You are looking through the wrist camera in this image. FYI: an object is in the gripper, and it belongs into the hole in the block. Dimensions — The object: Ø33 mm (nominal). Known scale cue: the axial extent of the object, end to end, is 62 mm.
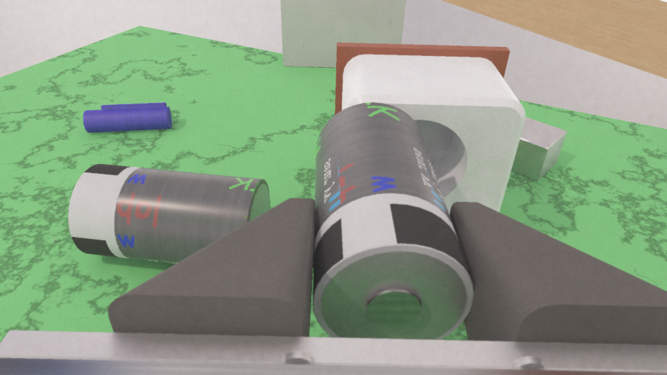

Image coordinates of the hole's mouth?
(414, 166)
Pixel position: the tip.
(369, 150)
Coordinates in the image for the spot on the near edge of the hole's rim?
(408, 120)
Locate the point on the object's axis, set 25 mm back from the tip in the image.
(377, 199)
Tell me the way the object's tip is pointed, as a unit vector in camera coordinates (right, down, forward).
[-0.02, -0.58, 0.81]
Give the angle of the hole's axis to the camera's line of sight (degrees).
33.9
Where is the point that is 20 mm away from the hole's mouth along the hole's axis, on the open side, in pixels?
(423, 203)
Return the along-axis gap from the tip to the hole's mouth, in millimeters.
5
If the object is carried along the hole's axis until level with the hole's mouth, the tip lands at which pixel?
(368, 143)
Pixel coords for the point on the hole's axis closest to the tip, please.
(416, 174)
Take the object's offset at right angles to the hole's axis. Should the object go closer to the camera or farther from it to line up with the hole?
Farther
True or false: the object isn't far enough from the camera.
True
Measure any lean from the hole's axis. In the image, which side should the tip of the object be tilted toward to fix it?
Right
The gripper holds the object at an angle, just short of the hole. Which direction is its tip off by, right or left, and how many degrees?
Left, 1.7 degrees
